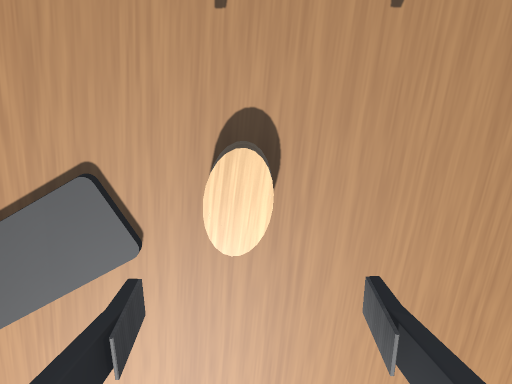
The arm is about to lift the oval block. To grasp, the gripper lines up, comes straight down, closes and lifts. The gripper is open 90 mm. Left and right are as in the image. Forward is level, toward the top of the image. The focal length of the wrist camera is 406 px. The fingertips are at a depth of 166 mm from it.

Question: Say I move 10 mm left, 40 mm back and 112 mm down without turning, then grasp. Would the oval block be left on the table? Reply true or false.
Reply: true

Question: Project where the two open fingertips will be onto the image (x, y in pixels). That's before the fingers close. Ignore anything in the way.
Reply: (175, 256) and (303, 255)

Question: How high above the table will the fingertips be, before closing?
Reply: 10 mm
